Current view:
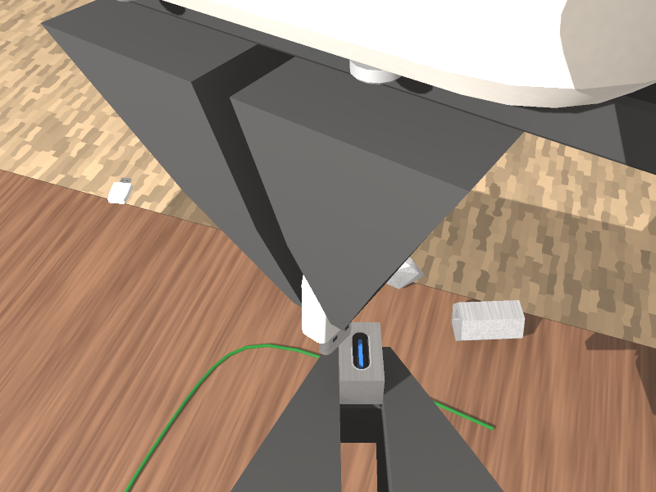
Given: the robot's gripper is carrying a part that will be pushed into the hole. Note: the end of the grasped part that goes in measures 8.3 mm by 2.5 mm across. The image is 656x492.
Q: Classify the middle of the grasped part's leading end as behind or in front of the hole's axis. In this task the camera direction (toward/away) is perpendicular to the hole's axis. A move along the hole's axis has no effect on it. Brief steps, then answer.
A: Tip at (335, 341), hole at (360, 350)
Gap along the axis ≈ 3.4 mm
Pushed straight in, it lands at (335, 352)
Its miss has a component of 3.2 px toward the viewer
Scale that way ≈ 4.08 px/mm
Offset = 3.2 / 4.08 = 0.8 mm
Final answer: In front
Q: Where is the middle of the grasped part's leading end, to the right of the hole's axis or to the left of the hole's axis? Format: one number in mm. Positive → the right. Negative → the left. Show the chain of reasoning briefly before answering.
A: Tip at (335, 341), hole at (360, 350)
Gap along the axis ≈ 3.4 mm
Pushed straight in, it lands at (335, 352)
Its miss has a component of 25.5 px to the left
Scale that way ≈ 5.08 px/mm
Offset = 25.5 / 5.08 = 5.0 mm
Final answer: -5.0
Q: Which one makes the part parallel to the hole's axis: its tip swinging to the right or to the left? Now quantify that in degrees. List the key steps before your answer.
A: Tip at (335, 341)
10 mm back along its center line: (336, 305)
If it were straight, that would be at (335, 307)
The difference has a component of 0.7 px to the right
At about 5.49 px/mm, that's 0.7 / 5.49 = 0.1 mm
Its rear end leans asin(0.1 / 10) = 1° that way, so its tip points to the left
Final answer: 1 degree right
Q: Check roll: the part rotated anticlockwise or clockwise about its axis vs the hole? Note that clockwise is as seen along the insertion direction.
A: Clockwise
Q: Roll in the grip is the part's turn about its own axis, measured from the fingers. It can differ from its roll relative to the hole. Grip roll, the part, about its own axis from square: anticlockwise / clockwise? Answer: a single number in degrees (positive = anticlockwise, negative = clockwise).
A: -2
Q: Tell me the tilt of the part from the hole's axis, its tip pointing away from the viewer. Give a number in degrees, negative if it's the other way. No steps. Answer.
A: -2
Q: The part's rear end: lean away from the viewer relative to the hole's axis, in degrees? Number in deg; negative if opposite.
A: 2
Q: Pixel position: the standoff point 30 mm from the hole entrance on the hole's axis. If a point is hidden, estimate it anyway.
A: (367, 237)
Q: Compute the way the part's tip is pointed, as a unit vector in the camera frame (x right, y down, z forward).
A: [-0.01, 0.76, 0.65]
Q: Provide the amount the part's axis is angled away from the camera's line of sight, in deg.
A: 40
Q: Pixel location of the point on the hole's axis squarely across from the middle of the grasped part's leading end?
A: (361, 339)
